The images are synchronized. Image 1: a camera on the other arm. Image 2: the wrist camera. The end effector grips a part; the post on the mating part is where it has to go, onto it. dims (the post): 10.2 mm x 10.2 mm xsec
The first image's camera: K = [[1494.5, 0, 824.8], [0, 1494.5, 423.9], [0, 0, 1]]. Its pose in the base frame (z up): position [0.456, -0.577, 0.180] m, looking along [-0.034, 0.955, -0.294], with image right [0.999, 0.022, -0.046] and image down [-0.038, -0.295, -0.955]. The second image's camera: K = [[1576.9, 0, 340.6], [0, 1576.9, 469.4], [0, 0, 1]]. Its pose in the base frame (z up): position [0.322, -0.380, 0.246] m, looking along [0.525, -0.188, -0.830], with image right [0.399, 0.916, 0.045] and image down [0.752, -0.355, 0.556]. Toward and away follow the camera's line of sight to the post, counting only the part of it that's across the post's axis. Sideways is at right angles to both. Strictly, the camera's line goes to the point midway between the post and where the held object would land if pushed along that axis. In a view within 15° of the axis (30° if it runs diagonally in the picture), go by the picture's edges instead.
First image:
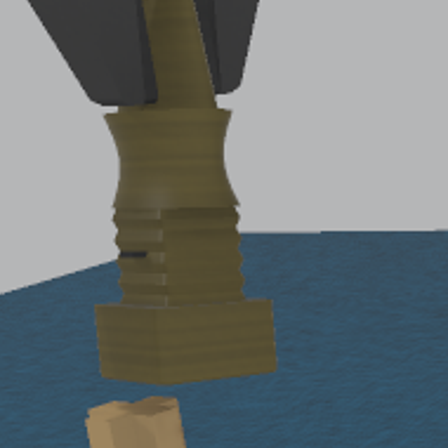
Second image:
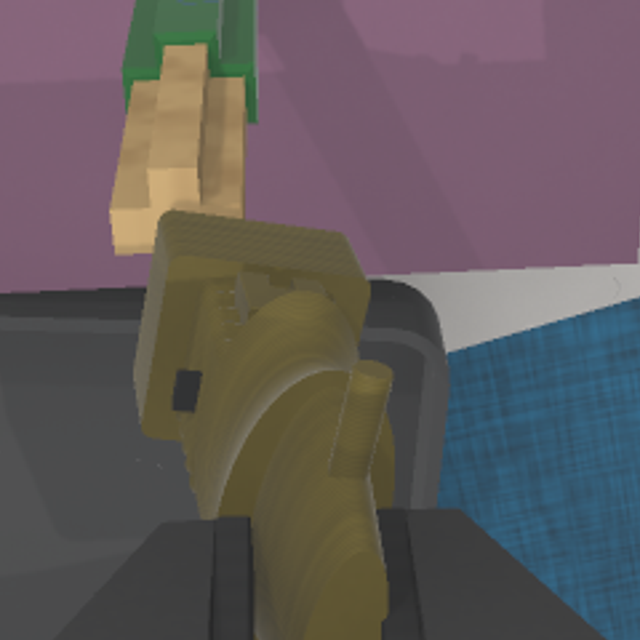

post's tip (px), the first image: [132, 408]
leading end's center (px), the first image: [190, 375]
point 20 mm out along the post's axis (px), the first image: [100, 242]
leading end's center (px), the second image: [239, 308]
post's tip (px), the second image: [177, 229]
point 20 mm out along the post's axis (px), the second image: [165, 357]
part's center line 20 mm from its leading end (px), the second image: [277, 435]
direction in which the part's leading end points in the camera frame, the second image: [-0.18, -0.52, 0.84]
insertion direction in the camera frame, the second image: [-0.04, -0.56, 0.83]
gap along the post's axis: 3.3 mm
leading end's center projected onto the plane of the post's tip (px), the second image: [240, 288]
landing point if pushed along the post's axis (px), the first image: [194, 401]

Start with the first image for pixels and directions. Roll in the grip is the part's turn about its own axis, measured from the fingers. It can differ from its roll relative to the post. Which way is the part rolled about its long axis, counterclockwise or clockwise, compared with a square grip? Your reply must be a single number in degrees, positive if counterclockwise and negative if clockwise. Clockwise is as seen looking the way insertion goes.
-14

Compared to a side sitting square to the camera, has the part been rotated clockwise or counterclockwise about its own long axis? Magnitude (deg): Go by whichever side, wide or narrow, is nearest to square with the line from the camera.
29° counterclockwise

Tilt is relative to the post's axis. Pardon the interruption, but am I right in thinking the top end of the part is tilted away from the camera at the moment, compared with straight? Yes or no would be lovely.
Yes

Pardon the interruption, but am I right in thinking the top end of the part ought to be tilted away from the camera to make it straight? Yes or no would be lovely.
No

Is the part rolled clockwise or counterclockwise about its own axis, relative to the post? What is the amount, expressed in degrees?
14° clockwise

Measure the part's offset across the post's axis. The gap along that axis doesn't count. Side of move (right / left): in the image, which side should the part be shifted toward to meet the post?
Left

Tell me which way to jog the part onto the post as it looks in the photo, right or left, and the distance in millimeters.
Left, 6.9 millimeters

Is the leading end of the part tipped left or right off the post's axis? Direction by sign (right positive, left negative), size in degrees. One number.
-5

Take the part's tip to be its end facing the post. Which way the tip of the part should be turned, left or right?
It should be turned to the right.

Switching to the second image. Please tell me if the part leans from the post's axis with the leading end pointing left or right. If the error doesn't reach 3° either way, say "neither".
left

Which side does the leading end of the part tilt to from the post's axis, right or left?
left

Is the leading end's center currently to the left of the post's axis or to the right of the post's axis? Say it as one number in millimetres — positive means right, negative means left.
5.1

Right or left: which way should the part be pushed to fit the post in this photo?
It should be pushed to the left.
